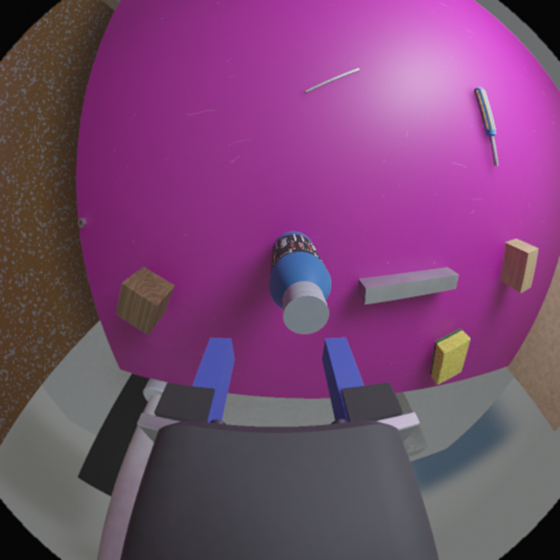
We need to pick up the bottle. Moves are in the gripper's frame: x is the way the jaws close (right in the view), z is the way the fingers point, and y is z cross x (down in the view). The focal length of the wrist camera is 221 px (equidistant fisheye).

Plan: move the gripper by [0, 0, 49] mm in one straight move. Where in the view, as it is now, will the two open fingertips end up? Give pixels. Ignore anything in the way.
[244, 302] and [311, 302]

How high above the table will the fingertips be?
109 mm

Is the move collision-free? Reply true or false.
false

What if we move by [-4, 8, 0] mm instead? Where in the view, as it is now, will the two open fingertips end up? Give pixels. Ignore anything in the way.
[227, 358] and [313, 358]

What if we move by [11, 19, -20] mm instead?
[252, 401] and [344, 398]

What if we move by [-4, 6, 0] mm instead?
[228, 356] and [315, 357]

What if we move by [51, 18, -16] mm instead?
[330, 391] and [407, 381]

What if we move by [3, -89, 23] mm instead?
[235, 164] and [333, 165]

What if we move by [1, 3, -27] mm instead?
[226, 391] and [333, 391]

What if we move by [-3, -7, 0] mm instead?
[226, 338] and [319, 338]

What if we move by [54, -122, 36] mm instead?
[334, 113] and [408, 128]
